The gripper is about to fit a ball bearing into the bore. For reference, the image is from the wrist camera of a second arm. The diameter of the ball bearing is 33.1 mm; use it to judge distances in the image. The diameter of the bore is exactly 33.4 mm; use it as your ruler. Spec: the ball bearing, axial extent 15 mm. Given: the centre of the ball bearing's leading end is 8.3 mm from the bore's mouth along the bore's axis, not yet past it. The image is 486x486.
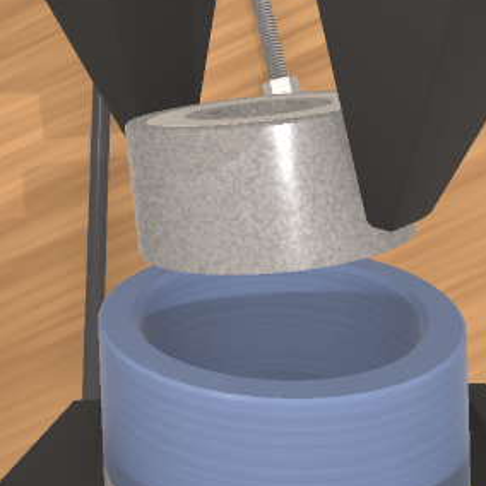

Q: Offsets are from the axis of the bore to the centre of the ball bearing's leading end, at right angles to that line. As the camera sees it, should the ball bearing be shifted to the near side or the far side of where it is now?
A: the near side
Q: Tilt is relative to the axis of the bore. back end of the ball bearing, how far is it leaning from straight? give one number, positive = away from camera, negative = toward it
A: +7°
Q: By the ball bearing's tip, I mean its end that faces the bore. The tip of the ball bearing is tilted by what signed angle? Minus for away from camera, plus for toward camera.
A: +7°
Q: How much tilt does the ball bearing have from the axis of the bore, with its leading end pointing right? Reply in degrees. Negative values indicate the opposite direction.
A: 6
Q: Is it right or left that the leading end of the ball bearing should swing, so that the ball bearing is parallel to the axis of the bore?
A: left
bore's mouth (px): x=277, y=309
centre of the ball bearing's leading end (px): x=275, y=236
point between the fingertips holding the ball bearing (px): x=268, y=187
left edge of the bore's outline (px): x=138, y=305
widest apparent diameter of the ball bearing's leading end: 277 px
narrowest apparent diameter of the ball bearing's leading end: 64 px
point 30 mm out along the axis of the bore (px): x=269, y=59
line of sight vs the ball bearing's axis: 77°
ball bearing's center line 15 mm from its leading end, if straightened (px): x=271, y=113
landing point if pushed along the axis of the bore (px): x=277, y=303
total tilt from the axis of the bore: 9°
